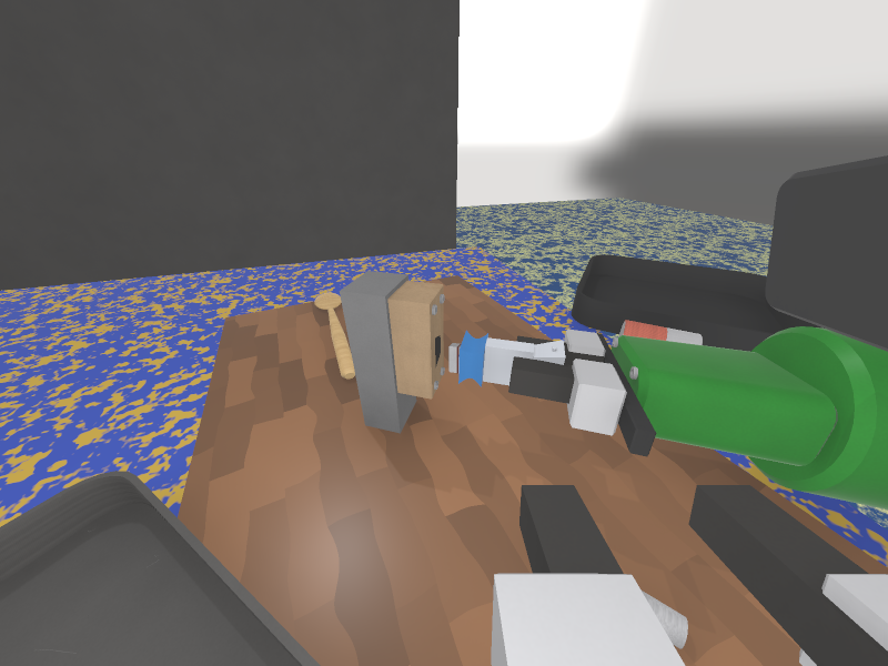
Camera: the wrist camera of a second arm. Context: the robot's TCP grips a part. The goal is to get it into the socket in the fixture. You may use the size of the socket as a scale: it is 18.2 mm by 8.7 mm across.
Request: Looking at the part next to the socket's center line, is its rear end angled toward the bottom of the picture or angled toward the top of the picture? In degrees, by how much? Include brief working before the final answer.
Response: Tip at (450, 354)
30 mm back along its center line: (508, 363)
If it were straight, that would be at (508, 364)
The difference has a component of 0.8 px toward the top of the picture
At about 2.0 px/mm, that's 0.8 / 2.0 = 0.4 mm
Its rear end leans asin(0.4 / 30) = 1° that way, so its tip points toward the bottom of the picture
Answer: Up, 1°
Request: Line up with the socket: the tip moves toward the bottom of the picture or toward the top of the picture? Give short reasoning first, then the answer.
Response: Tip at (450, 354), socket at (437, 348)
Gap along the axis ≈ 6.9 mm
Pushed straight in, it lands at (437, 353)
Its miss has a component of 4.1 px toward the bottom of the picture
Scale that way ≈ 1.9 px/mm
Offset = 4.1 / 1.9 = 2.2 mm
Answer: Up
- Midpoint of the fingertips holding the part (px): (513, 361)
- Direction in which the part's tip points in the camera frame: [-0.97, -0.13, 0.21]
